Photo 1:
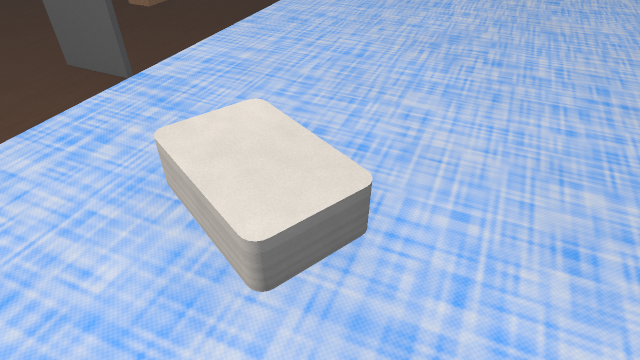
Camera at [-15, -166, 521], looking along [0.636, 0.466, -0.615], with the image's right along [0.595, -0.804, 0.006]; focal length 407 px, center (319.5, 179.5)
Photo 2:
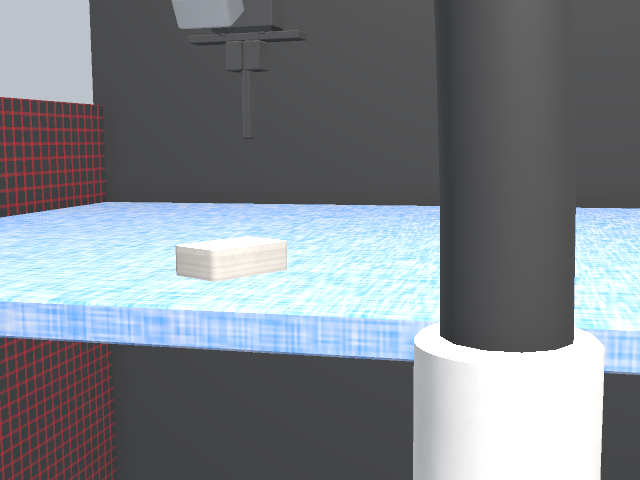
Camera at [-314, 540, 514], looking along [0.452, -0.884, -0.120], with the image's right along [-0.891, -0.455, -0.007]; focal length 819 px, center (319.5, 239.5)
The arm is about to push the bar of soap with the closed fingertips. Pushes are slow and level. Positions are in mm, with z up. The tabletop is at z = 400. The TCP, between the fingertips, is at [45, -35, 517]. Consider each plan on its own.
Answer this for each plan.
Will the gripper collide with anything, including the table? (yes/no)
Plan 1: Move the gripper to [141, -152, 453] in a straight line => no
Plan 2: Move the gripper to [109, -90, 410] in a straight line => yes
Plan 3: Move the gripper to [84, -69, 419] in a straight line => yes
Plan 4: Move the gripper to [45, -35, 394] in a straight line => yes
